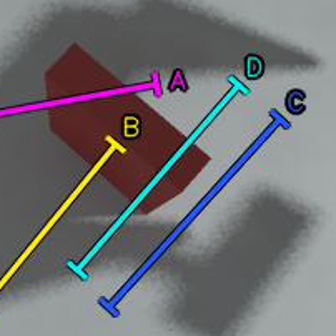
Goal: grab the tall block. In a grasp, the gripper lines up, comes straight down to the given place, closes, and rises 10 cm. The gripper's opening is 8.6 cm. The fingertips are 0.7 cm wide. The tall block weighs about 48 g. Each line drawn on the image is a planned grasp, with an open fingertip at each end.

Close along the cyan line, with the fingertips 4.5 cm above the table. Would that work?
Yes
